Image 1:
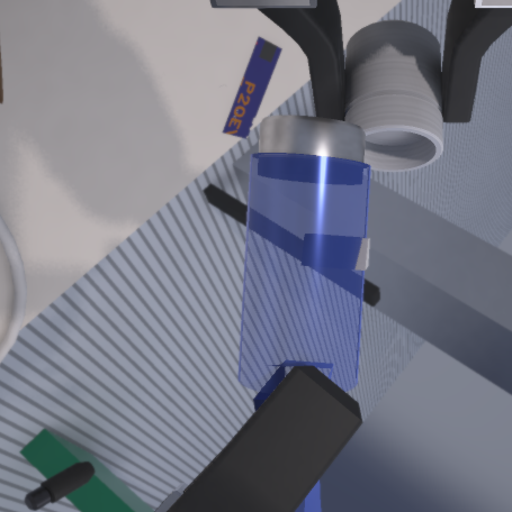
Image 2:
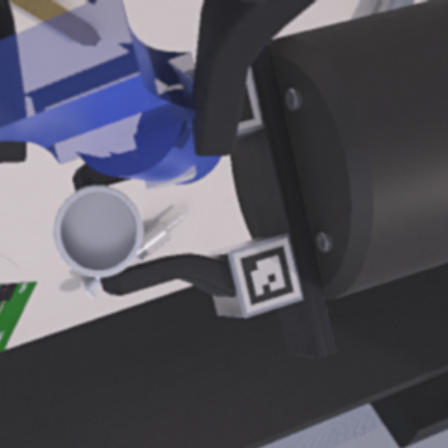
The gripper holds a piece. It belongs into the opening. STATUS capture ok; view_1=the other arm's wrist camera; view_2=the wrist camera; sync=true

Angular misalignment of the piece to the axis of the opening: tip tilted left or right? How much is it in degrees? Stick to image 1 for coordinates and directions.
right, 4 degrees

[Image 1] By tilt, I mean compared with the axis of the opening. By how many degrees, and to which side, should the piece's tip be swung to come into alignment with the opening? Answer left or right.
4 degrees, left

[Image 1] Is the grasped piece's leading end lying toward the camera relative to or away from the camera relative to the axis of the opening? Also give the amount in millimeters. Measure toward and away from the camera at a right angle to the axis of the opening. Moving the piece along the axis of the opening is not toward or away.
toward, 23.0 mm

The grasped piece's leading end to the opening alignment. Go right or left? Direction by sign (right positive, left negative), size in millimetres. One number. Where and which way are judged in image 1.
14.9

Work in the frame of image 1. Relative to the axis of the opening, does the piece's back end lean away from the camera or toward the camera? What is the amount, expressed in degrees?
away, 20 degrees

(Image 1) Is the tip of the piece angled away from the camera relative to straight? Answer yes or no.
no

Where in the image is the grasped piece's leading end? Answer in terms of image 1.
[313, 125]

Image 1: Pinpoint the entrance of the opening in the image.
[393, 151]

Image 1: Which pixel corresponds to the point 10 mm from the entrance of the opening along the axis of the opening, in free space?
[394, 196]

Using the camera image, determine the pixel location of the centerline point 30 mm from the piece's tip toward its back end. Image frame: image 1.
[303, 303]

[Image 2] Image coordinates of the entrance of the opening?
[98, 231]

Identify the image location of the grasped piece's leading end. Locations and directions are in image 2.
[187, 138]

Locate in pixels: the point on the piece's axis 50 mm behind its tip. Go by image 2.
[109, 105]

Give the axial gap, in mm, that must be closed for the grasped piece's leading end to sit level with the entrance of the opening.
7.1 mm

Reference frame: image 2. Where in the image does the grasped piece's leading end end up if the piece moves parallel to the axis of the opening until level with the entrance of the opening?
[183, 142]

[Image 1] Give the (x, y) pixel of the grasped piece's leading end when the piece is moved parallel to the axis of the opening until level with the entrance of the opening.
[314, 87]

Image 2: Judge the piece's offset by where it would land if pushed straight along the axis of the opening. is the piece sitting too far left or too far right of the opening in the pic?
too far right

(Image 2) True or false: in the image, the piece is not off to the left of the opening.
True
